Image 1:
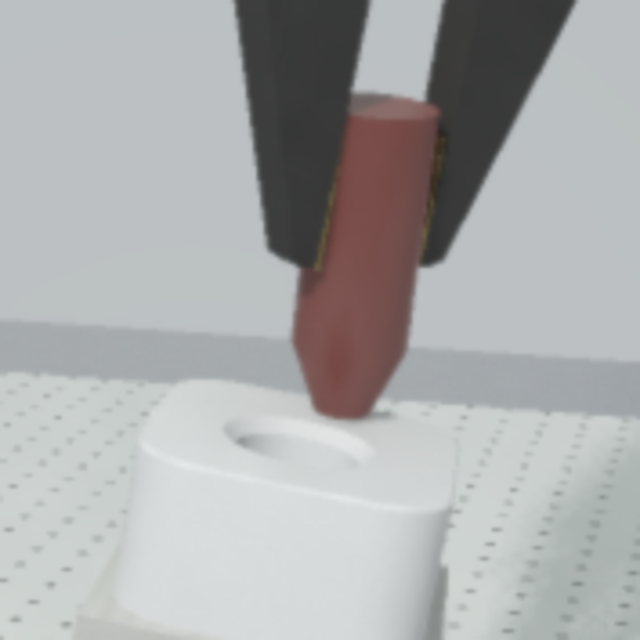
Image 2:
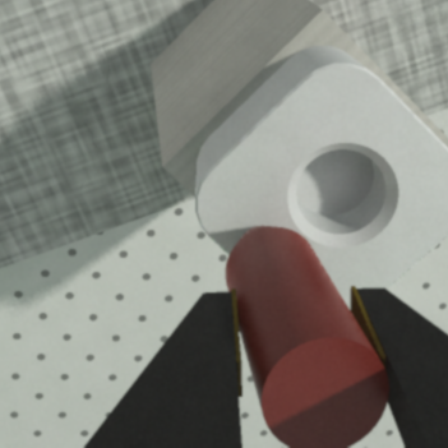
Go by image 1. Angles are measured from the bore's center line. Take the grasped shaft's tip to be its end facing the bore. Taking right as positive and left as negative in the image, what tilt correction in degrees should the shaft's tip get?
-4°

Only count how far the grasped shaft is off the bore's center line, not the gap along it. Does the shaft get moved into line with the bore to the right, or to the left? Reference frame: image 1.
left

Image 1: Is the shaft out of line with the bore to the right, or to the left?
right

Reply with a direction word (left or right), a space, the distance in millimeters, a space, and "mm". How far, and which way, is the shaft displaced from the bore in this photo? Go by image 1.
right 5 mm

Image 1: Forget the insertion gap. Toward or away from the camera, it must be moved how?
Toward the camera

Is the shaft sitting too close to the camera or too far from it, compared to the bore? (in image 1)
Too far

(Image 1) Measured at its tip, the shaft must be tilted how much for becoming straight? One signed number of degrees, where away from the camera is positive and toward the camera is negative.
-5°

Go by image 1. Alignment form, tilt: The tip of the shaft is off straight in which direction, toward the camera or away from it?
The tip is off straight by 5° away from the camera.
